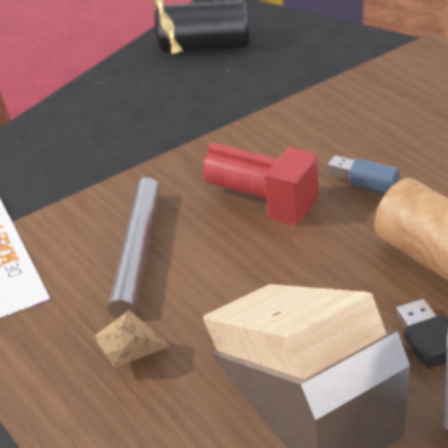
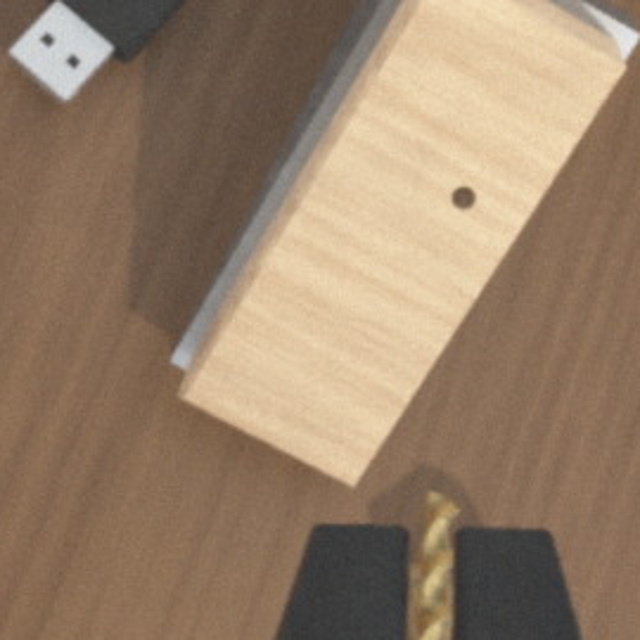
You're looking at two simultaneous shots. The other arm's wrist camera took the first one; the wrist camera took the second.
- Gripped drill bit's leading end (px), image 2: [441, 502]
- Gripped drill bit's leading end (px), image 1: [177, 52]
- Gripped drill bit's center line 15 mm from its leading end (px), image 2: [436, 590]
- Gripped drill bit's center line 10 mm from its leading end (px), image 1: [164, 17]
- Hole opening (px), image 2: [463, 198]
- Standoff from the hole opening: 83.9 mm

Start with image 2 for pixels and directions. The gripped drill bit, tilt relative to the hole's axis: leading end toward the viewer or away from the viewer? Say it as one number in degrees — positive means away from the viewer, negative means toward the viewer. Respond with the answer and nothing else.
1
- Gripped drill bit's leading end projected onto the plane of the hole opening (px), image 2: [445, 194]
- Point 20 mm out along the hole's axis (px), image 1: [253, 257]

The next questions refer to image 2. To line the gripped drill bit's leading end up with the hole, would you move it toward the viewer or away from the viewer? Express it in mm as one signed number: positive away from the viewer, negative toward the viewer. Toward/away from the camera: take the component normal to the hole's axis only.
0.6

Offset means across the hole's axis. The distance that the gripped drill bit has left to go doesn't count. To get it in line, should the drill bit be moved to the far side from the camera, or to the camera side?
To the far side from the camera, 0.6 mm.
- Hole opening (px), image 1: [276, 313]

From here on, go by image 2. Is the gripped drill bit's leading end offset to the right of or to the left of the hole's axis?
Left

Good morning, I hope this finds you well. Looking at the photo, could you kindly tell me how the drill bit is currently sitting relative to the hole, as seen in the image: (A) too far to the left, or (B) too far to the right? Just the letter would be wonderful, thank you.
A

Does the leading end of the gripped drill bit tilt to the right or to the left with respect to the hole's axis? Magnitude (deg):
1° right
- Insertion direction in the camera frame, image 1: [0.34, 0.89, 0.30]
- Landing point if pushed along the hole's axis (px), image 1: [281, 310]
